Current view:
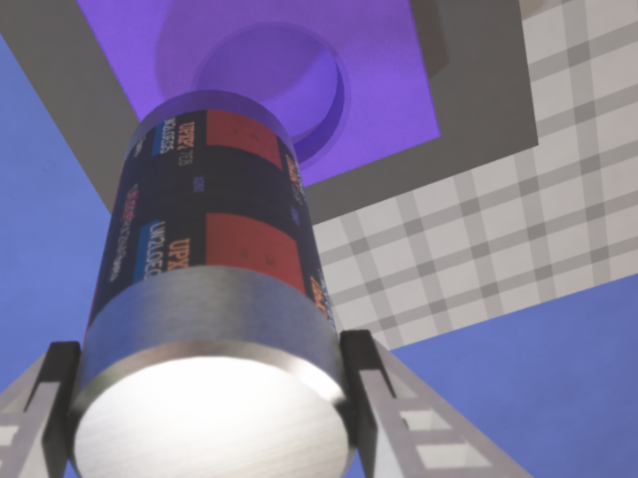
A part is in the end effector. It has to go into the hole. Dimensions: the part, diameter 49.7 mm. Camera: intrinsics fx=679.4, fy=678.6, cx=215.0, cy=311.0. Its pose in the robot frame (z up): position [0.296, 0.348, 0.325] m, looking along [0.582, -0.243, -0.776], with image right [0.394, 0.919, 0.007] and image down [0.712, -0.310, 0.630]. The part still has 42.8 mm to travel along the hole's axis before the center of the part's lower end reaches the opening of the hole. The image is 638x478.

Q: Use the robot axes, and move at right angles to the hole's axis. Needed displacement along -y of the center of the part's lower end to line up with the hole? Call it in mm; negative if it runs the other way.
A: -19.1
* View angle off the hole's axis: 22.7°
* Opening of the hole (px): (269, 106)
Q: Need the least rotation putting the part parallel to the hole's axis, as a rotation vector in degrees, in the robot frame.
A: [0, 1, 0]
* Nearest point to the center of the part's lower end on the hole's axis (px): (279, 165)
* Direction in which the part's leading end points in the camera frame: [-0.01, -0.62, 0.78]
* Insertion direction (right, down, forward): [-0.01, -0.63, 0.78]
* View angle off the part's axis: 26.8°
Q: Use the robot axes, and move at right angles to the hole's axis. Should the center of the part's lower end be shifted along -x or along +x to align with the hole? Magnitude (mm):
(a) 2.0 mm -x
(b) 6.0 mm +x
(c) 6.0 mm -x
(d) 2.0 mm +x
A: b
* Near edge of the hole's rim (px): (265, 28)
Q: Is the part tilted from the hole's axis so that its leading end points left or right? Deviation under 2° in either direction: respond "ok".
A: ok
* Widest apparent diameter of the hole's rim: 153 px
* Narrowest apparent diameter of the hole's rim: 143 px
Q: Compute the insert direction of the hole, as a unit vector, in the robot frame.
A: [0.00, 0.00, -1.00]
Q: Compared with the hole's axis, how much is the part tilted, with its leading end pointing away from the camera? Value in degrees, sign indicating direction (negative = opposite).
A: 0.7
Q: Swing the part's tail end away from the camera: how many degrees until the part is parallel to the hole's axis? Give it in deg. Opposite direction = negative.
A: 0.7
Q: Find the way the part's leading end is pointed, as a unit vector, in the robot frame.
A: [0.01, 0.00, -1.00]
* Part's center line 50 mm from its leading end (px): (210, 270)
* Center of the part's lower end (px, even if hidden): (210, 171)
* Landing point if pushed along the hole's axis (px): (210, 112)
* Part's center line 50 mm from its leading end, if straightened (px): (210, 272)
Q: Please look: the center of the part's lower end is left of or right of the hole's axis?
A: Left
